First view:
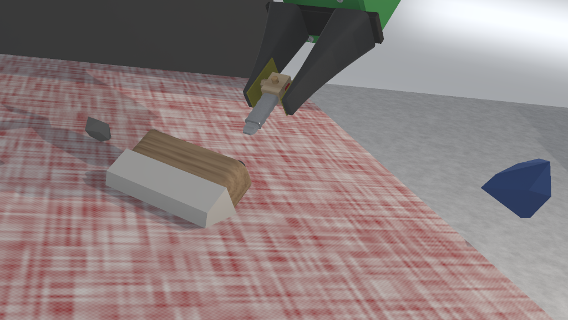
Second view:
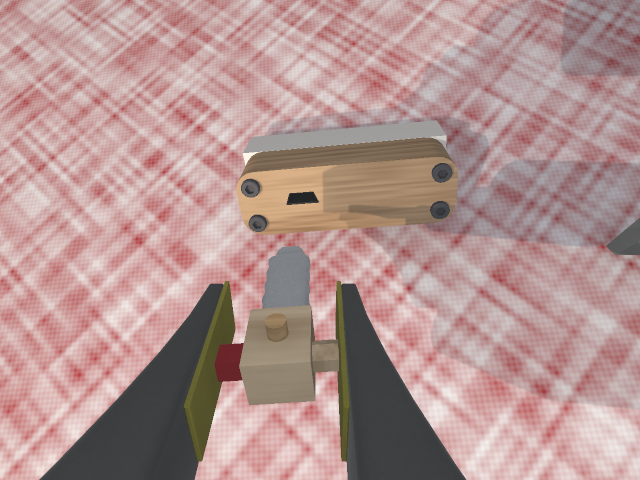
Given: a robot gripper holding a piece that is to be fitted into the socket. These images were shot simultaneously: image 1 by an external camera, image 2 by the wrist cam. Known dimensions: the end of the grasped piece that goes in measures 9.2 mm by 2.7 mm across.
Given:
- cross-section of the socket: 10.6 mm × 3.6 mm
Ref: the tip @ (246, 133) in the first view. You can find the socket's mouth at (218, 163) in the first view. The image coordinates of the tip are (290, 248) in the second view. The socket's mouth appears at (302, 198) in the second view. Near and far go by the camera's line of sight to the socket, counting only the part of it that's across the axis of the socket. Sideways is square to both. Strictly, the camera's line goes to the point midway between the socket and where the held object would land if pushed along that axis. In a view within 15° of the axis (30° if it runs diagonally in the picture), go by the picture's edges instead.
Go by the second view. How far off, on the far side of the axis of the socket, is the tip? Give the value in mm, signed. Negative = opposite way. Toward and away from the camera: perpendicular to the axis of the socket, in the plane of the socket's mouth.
2.5
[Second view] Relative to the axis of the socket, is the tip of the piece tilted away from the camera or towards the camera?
away
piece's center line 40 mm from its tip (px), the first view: (276, 89)
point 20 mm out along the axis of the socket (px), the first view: (236, 140)
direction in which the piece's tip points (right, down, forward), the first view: [-0.46, 0.73, -0.50]
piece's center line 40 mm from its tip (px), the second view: (281, 348)
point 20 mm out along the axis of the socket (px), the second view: (297, 227)
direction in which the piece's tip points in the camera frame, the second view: [-0.01, -0.51, 0.86]
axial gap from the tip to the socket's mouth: 28.9 mm
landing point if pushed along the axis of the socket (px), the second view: (298, 204)
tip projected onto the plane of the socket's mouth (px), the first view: (221, 166)
